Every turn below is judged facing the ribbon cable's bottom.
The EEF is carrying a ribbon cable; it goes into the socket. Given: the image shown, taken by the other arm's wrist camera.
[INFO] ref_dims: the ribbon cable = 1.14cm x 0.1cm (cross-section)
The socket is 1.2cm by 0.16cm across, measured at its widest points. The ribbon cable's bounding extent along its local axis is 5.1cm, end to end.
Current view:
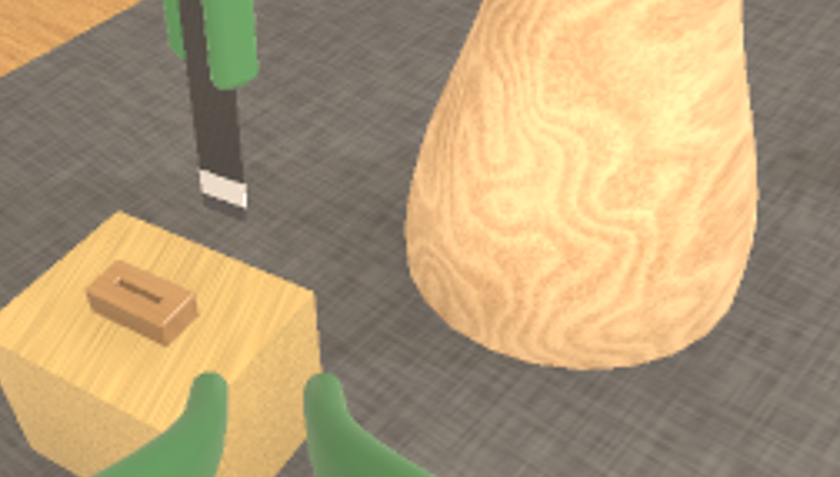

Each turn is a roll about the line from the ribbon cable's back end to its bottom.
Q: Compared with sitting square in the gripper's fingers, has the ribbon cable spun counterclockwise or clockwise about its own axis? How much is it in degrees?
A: Clockwise, 23°
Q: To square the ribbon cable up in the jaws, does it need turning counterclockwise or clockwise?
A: Counterclockwise
